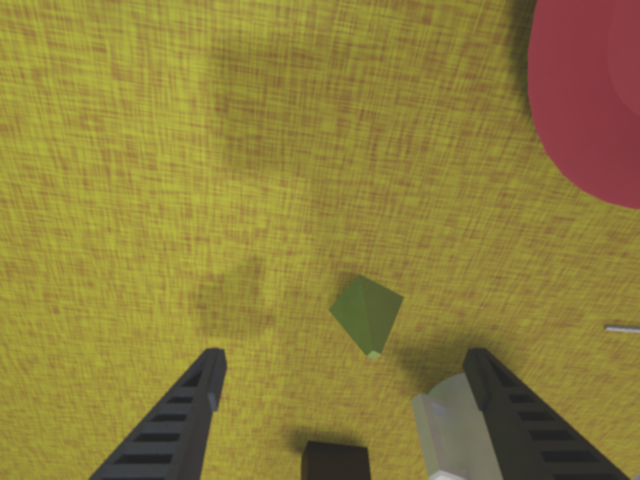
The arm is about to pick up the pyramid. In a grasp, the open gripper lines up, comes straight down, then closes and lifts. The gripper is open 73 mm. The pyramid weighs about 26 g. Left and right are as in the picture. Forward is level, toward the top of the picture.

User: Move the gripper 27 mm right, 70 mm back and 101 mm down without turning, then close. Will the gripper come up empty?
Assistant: Yes

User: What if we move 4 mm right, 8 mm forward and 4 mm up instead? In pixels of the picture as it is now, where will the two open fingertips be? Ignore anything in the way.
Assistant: (235, 348) and (489, 348)

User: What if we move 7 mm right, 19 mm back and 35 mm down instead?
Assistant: (266, 320) and (445, 320)

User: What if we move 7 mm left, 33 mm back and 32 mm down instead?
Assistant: (235, 347) and (409, 347)

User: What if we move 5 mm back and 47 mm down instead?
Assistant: (249, 274) and (426, 274)

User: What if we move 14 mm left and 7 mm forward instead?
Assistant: (175, 341) and (422, 341)

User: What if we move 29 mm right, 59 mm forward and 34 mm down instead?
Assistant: (320, 128) and (566, 130)
